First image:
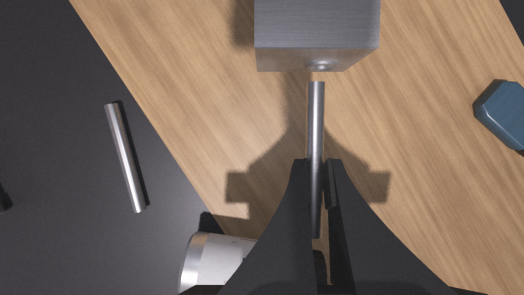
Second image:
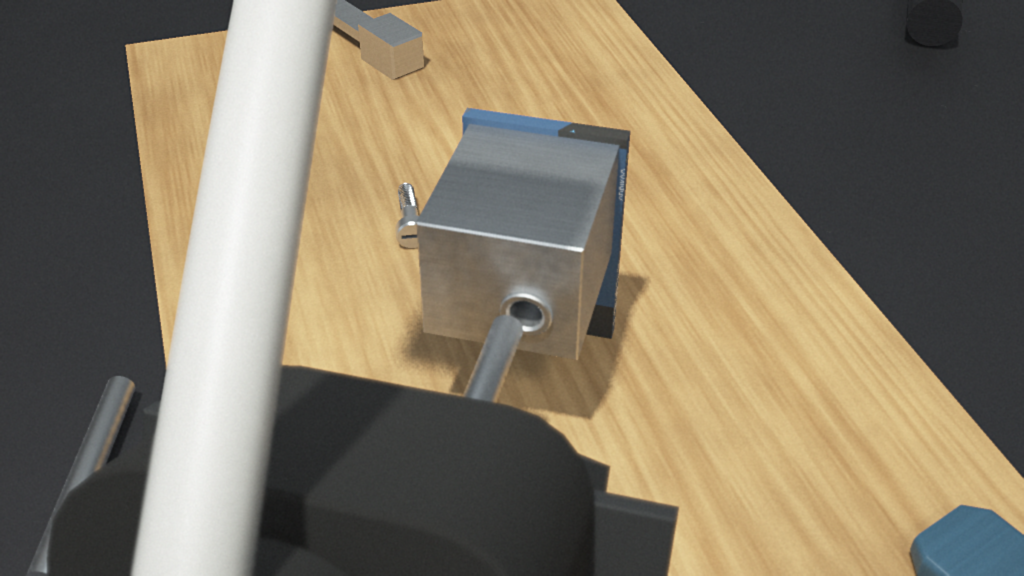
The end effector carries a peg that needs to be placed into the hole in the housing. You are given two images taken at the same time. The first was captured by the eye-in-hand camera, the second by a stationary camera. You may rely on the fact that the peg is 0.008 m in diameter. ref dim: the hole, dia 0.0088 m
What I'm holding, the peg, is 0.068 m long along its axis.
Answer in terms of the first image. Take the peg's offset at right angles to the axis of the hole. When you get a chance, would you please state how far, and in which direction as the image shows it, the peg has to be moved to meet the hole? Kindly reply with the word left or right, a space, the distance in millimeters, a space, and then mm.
right 2.6 mm

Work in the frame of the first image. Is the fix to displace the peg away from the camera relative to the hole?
Yes

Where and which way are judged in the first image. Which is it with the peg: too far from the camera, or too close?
Too close to the camera, 1.6 mm.

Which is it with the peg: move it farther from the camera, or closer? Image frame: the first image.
Move it farther from the camera, 1.6 mm.
